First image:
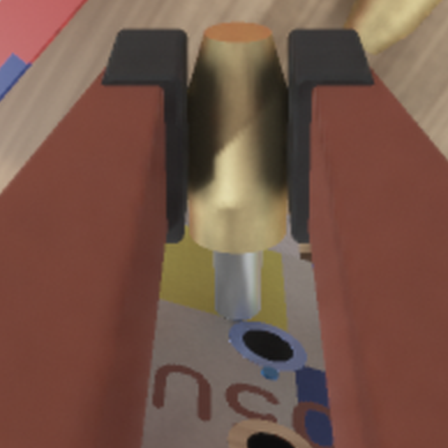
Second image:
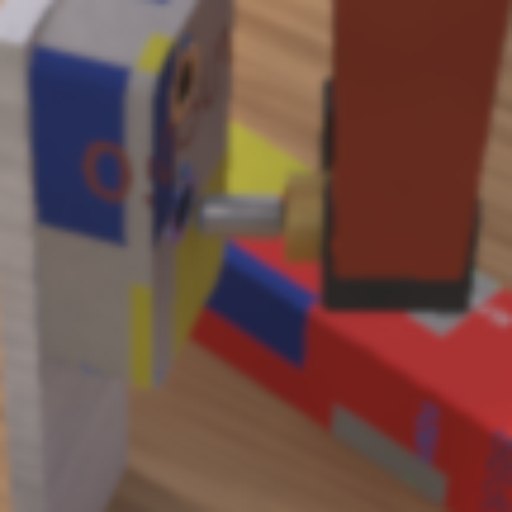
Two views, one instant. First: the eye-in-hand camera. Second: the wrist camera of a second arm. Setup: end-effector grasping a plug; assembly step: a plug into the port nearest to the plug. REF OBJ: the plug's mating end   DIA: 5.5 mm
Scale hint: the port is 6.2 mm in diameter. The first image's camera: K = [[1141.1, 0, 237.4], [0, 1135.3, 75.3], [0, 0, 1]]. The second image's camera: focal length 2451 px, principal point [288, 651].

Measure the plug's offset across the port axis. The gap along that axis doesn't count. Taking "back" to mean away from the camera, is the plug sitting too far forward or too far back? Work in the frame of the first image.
too far back
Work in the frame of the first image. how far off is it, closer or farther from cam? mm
farther, 3.2 mm
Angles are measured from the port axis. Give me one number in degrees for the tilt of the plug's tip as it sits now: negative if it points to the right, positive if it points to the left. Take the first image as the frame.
-18°
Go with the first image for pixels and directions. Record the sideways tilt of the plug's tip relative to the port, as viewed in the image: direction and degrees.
Right, 18°
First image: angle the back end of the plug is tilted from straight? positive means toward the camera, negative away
+5°
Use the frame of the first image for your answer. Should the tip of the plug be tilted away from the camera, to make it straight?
No
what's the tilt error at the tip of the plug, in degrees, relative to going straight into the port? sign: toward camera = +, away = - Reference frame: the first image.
-5°
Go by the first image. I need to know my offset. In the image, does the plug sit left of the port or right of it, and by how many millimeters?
Left of it, 4.6 mm
